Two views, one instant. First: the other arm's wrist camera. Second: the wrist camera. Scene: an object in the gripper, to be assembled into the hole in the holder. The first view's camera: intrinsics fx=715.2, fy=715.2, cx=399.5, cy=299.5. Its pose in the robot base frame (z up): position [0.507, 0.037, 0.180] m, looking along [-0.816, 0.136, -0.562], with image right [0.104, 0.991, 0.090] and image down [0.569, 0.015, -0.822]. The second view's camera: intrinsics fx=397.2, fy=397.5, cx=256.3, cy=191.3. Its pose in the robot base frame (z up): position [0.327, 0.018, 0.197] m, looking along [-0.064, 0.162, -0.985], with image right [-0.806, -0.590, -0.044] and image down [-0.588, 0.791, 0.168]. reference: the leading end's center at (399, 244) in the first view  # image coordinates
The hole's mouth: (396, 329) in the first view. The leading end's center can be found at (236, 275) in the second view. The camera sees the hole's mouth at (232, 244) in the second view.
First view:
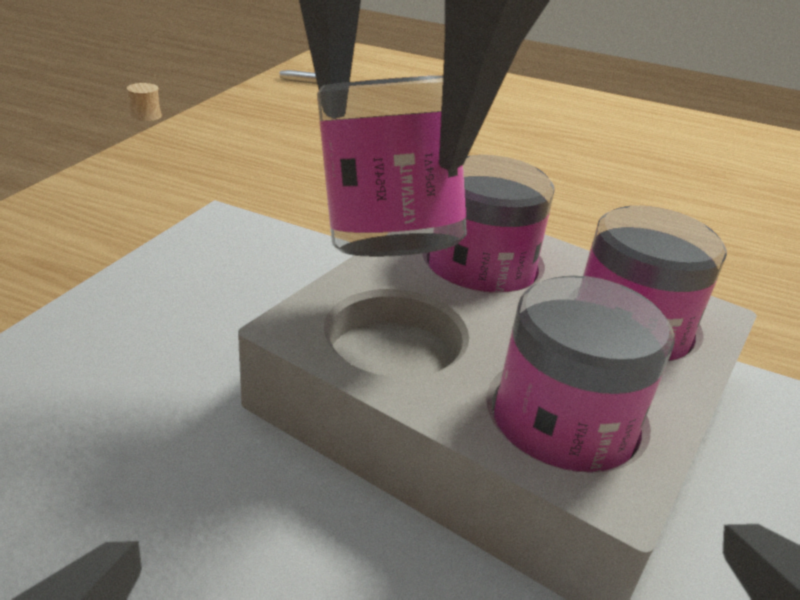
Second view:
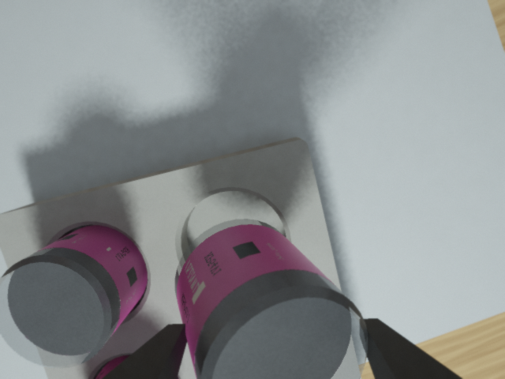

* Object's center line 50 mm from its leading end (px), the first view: (387, 84)
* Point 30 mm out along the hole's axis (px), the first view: (405, 254)
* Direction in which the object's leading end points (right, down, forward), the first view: [0.08, 0.96, 0.26]
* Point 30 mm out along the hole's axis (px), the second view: (224, 269)
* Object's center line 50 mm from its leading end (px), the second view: (291, 370)
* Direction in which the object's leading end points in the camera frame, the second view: [-0.31, -0.26, 0.91]
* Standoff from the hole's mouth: 3.15 cm
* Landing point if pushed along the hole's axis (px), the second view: (243, 248)
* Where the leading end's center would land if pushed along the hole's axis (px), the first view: (391, 321)

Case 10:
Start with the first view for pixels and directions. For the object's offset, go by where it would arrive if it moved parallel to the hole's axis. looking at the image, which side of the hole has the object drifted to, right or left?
left

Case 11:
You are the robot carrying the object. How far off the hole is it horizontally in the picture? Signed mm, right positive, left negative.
-2.2 mm

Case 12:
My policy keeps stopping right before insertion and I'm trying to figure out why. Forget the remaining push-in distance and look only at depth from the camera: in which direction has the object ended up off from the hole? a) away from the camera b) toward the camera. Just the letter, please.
a

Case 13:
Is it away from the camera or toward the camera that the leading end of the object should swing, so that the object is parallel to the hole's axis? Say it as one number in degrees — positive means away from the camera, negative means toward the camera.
19

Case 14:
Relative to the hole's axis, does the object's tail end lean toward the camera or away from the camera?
Away

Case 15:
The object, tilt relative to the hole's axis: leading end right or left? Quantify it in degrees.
Right, 10°

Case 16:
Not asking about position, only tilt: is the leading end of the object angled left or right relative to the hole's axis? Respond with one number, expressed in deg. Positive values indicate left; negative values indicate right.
-10

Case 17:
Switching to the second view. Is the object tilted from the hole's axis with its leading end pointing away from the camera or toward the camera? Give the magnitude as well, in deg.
0°
